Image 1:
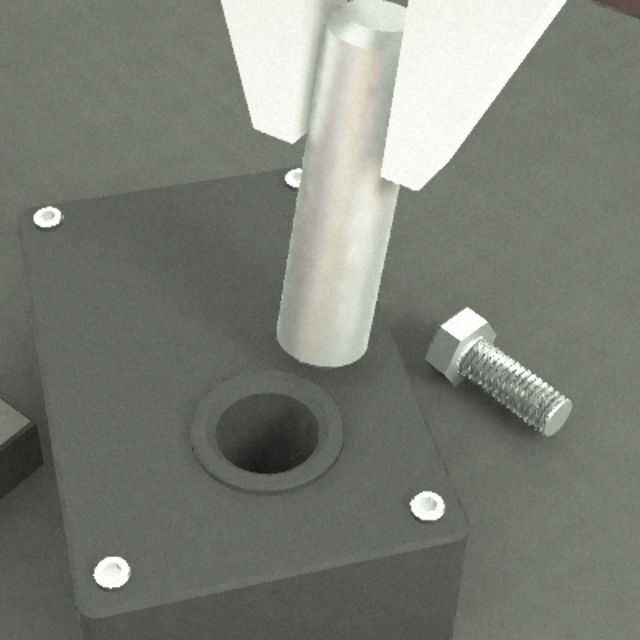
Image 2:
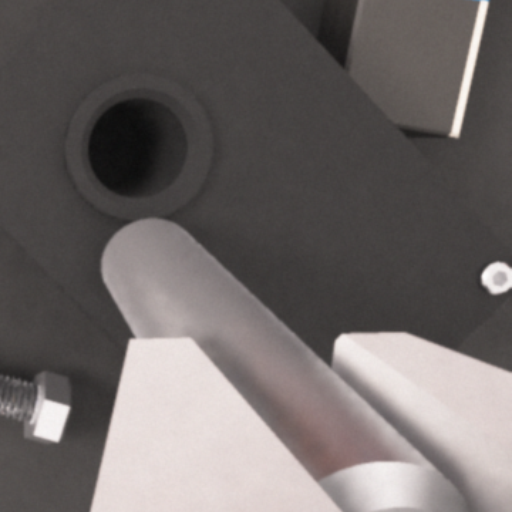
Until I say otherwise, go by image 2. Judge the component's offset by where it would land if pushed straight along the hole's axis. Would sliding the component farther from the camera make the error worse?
Yes
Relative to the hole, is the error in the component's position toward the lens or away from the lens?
Away from the lens
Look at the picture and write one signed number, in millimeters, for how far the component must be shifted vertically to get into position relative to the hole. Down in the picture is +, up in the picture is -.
-16.2 mm
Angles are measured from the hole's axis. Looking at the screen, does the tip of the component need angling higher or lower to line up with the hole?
Lower
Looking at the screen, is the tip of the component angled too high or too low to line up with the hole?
Too high
